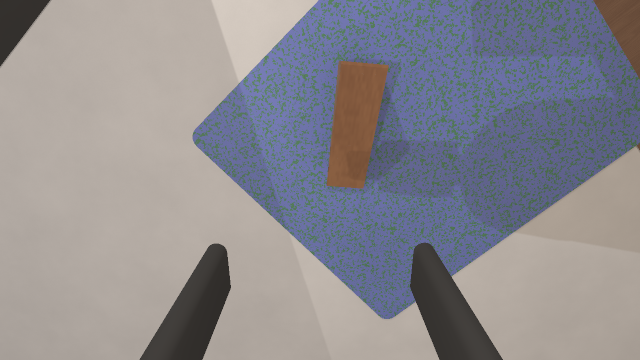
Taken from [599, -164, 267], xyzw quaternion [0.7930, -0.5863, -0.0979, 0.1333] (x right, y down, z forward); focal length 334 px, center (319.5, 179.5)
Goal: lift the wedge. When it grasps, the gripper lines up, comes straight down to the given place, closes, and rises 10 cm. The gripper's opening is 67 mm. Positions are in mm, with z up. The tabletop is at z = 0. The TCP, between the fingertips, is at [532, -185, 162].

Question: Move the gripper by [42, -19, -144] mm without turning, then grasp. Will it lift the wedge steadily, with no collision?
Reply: Yes
